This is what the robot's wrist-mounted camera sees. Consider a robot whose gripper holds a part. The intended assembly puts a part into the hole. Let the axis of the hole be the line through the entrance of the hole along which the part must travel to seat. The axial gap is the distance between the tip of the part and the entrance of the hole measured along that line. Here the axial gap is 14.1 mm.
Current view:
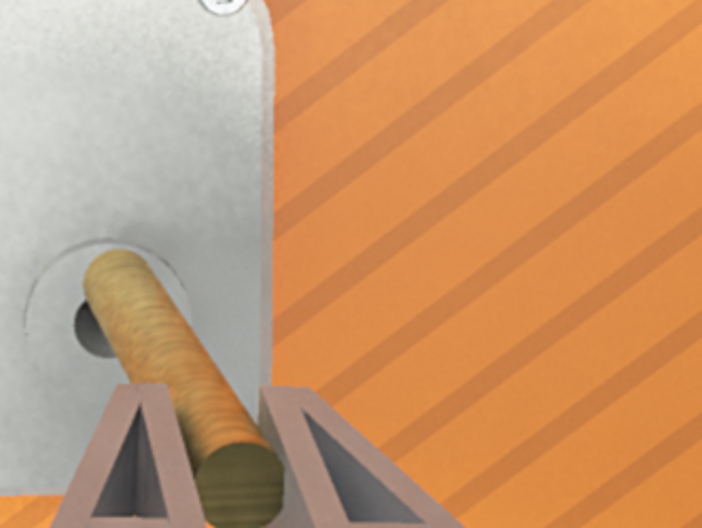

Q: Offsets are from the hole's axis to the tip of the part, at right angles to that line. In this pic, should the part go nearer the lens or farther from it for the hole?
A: Farther
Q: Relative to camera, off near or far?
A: Near
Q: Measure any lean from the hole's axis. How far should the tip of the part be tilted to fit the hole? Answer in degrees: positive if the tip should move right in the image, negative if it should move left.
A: +4°
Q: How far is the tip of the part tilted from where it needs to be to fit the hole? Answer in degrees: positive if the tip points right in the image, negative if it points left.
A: -4°
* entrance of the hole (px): (108, 324)
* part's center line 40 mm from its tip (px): (216, 446)
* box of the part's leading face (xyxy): [83, 248, 153, 317]
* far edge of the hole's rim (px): (118, 356)
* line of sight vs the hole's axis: 19°
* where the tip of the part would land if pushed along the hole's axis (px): (103, 240)
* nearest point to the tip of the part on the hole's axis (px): (123, 374)
